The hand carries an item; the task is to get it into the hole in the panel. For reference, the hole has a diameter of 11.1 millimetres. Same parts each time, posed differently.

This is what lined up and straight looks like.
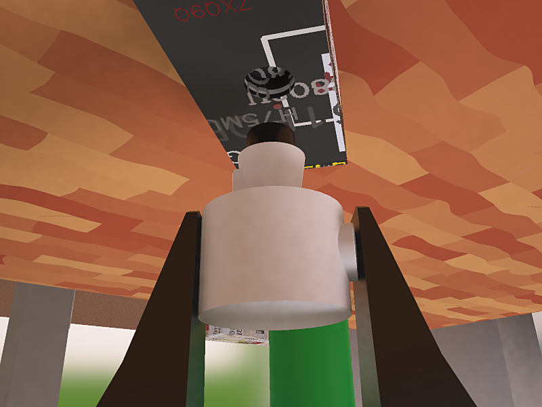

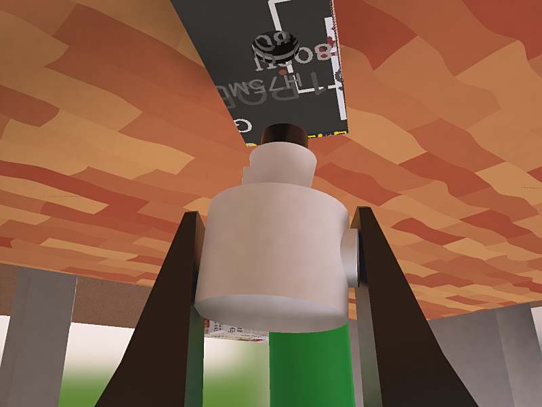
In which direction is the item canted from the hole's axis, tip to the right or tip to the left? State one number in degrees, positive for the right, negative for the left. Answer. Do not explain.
6
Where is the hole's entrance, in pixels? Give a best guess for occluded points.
(275, 48)
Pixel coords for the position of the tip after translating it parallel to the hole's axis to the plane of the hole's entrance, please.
(281, 43)
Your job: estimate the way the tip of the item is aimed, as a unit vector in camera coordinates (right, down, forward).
[0.08, -0.89, 0.44]

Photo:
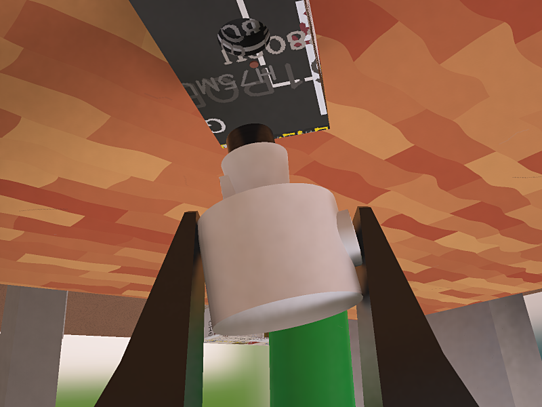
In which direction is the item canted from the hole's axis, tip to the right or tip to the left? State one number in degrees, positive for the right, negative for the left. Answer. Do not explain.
-7
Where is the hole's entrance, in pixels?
(244, 38)
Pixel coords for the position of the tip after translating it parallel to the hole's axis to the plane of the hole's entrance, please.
(244, 60)
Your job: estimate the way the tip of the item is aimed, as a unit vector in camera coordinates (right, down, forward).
[-0.20, -0.89, 0.40]

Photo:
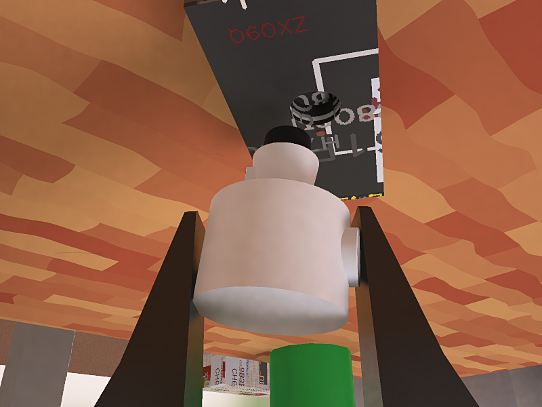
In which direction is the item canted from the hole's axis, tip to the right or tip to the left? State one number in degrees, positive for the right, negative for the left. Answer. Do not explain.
6
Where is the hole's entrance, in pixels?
(315, 109)
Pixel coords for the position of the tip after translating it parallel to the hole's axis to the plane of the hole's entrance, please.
(287, 112)
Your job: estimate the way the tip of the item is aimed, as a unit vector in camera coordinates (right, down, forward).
[0.10, -0.86, 0.49]

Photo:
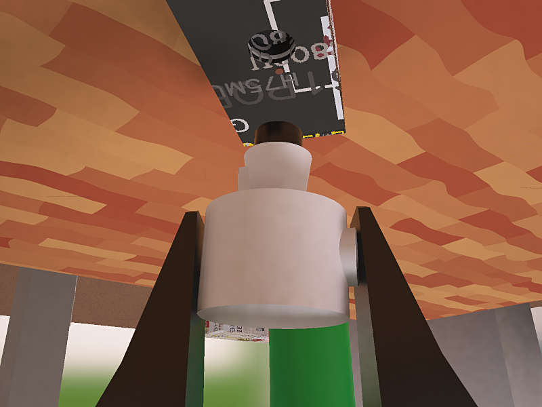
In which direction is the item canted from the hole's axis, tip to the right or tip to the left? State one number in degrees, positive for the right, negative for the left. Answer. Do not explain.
3
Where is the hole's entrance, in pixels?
(271, 47)
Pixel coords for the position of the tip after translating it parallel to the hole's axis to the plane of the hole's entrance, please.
(275, 40)
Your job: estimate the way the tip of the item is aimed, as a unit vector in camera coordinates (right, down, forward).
[0.03, -0.93, 0.38]

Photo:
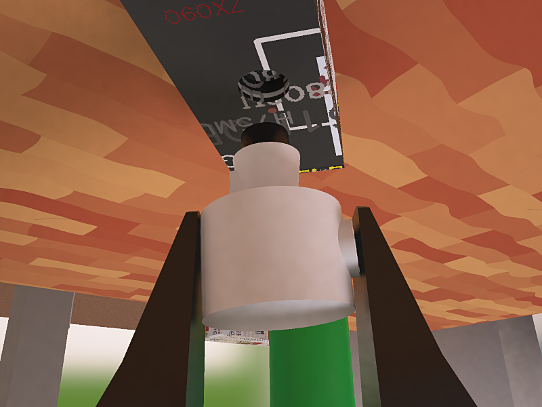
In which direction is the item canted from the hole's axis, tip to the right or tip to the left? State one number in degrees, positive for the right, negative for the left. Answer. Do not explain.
-3
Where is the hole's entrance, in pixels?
(263, 86)
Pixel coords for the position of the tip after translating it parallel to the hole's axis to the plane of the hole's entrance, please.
(263, 91)
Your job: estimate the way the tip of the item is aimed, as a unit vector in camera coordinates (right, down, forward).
[-0.08, -0.91, 0.40]

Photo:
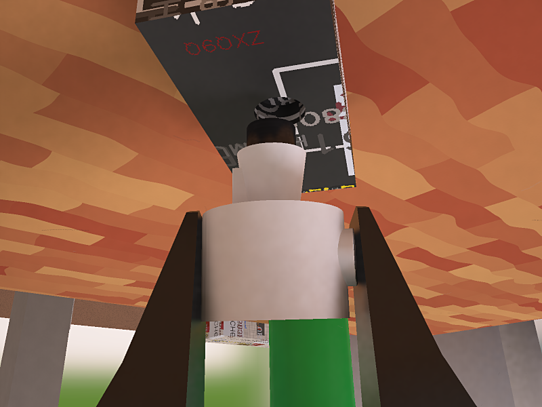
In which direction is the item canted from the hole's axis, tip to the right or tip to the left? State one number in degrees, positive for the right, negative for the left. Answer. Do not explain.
0
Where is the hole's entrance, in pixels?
(280, 112)
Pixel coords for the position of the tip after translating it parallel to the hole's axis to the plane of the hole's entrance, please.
(270, 100)
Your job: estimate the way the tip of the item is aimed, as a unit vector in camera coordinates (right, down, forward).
[-0.02, -0.97, 0.24]

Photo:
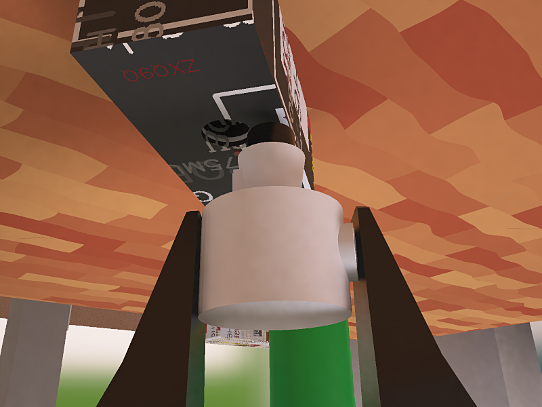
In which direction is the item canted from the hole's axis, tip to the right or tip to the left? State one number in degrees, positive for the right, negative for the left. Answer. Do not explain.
0
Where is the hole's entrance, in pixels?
(227, 133)
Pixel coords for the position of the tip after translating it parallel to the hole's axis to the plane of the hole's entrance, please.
(270, 120)
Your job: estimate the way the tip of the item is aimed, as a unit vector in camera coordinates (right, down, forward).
[-0.02, -0.91, 0.41]
